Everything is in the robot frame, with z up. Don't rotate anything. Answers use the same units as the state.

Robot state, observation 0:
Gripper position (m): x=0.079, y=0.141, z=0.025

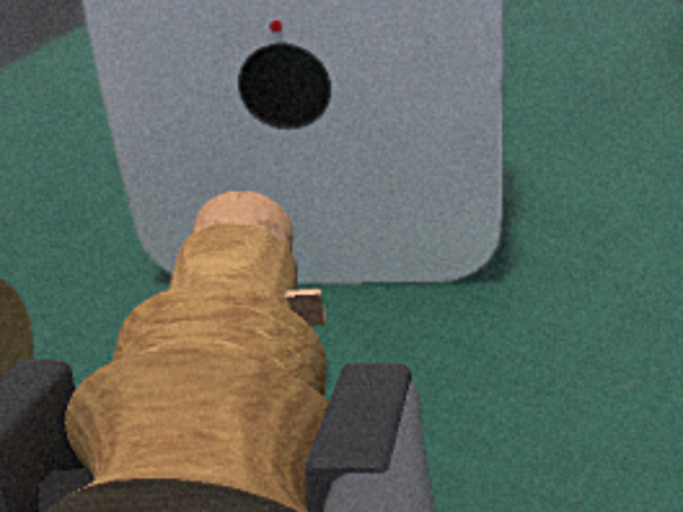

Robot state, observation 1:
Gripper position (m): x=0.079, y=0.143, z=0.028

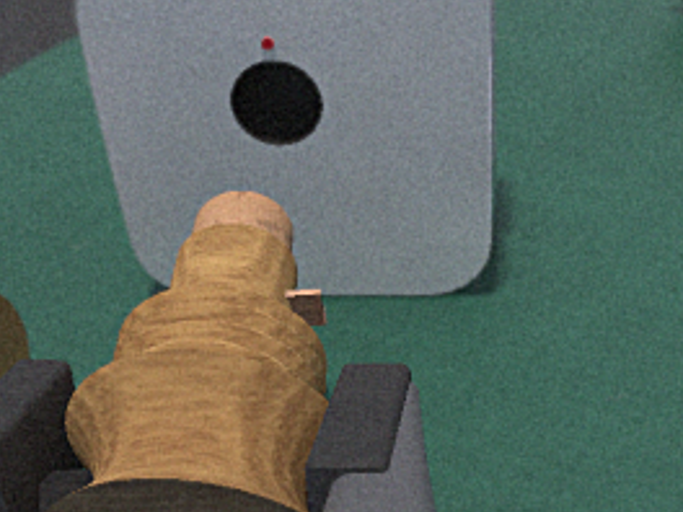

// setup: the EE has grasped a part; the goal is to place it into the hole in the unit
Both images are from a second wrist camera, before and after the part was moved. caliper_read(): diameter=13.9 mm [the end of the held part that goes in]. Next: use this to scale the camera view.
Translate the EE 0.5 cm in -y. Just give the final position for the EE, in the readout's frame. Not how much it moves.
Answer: x=0.079, y=0.138, z=0.028
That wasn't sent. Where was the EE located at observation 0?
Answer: x=0.079, y=0.141, z=0.025
